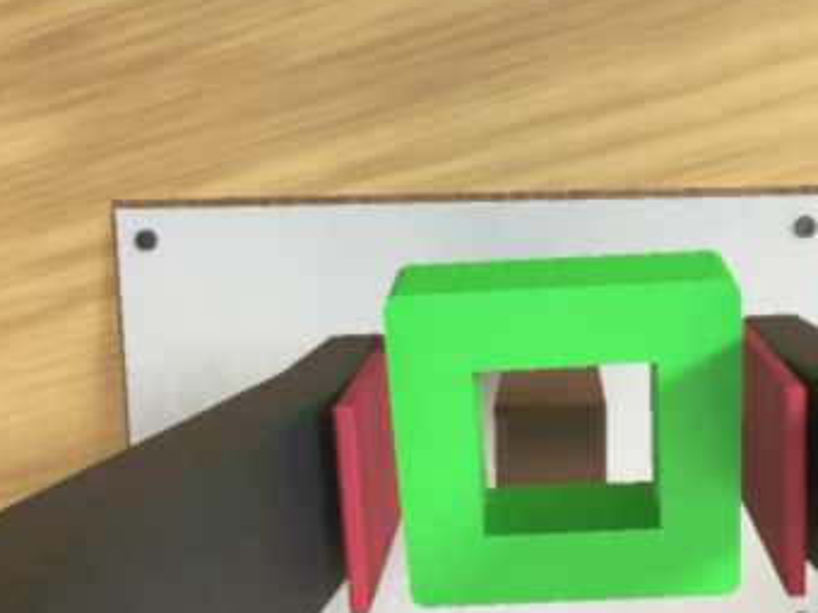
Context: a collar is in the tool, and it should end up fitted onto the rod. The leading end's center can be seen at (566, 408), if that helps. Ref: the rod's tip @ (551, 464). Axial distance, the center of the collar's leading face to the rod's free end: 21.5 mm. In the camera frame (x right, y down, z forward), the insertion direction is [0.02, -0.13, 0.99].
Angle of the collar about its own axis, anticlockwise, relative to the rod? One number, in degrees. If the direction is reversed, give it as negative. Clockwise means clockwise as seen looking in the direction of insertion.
2
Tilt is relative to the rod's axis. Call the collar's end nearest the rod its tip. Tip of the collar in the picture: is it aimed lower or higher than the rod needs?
higher
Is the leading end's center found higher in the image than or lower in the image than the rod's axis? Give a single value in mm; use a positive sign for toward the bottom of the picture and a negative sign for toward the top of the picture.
-13
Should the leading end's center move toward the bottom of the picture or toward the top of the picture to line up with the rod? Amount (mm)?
13 mm down
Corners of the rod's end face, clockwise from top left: (507, 423), (593, 421), (595, 505), (509, 506)
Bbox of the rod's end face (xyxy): [507, 421, 595, 506]
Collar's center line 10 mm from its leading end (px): (568, 443)
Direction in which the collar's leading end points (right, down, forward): [0.01, -0.31, 0.95]
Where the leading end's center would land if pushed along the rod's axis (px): (564, 375)
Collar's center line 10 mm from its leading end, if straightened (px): (567, 428)
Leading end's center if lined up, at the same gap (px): (551, 510)
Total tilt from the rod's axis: 11 degrees
